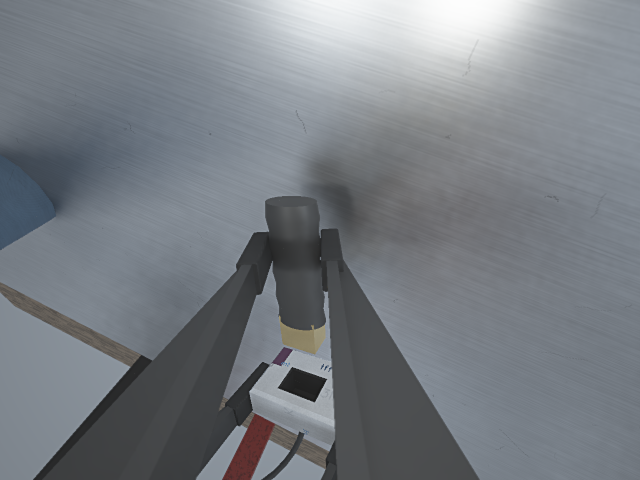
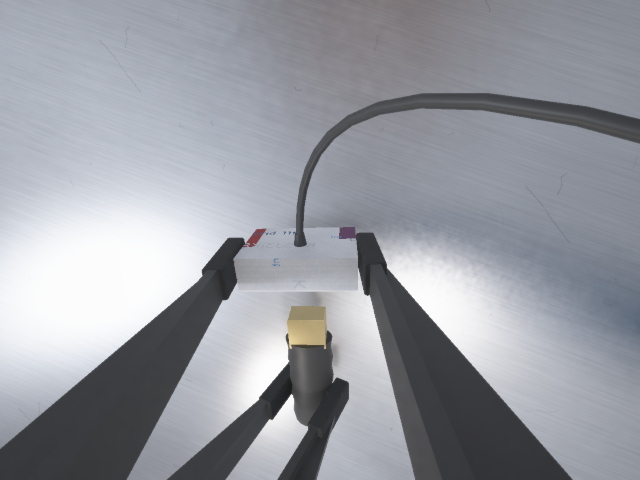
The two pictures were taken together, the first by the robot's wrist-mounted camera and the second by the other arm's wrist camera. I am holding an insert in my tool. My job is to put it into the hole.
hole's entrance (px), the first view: (302, 383)
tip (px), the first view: (304, 341)
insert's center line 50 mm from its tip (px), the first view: (297, 267)
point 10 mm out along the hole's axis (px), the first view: (301, 371)
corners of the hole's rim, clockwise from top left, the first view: (292, 368), (325, 379), (314, 400), (279, 387)
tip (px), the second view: (306, 312)
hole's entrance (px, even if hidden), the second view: (302, 276)
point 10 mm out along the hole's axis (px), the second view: (304, 292)
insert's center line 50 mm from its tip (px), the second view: (311, 376)
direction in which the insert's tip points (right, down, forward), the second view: [-0.05, -0.92, -0.38]
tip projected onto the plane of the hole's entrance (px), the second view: (303, 271)
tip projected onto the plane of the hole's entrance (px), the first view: (307, 376)

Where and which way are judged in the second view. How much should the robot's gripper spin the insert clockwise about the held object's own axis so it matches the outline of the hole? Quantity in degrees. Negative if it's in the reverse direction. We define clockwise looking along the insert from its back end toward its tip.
0

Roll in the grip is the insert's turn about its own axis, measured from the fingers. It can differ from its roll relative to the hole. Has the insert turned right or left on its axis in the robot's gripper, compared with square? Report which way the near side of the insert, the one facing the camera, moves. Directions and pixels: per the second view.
right

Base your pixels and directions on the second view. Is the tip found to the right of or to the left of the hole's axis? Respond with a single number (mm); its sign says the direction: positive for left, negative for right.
-0.6

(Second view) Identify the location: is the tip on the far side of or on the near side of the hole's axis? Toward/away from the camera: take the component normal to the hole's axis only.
far side

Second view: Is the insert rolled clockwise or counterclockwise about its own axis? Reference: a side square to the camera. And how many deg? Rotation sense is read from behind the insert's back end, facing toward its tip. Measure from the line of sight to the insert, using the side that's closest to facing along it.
counterclockwise, 9°

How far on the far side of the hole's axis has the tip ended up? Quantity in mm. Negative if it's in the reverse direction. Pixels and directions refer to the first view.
5.0

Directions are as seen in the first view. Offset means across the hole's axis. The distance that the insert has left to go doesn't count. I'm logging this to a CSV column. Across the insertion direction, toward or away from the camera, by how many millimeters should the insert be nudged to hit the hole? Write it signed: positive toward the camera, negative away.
5.0
